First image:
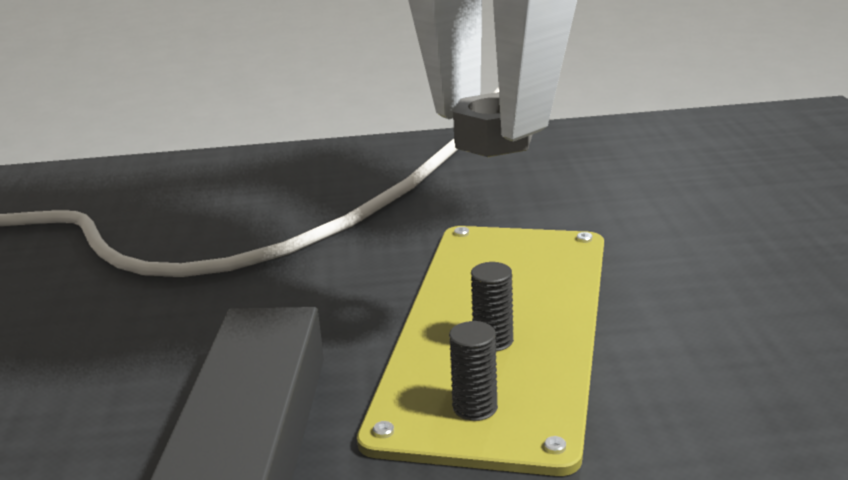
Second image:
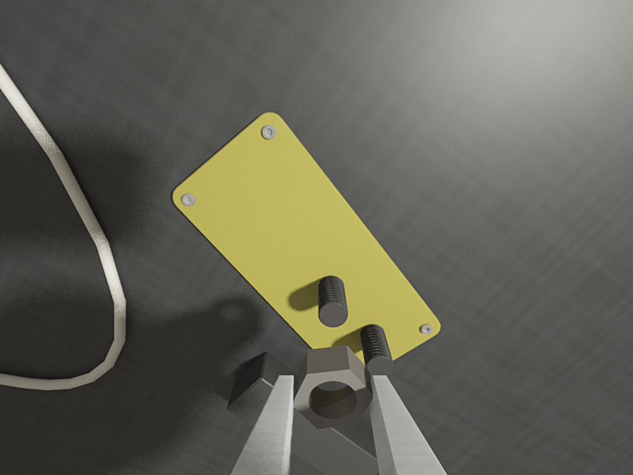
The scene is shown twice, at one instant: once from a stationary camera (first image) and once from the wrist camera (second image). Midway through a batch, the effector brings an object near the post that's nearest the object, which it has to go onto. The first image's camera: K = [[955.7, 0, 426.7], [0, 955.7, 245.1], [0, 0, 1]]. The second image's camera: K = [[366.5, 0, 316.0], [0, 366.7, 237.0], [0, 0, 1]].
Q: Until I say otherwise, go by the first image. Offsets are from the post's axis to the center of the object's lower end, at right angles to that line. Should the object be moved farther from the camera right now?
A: No
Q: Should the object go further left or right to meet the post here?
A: left
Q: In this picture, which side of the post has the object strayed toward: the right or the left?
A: It has strayed toward the right.
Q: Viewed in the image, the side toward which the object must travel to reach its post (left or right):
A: Left
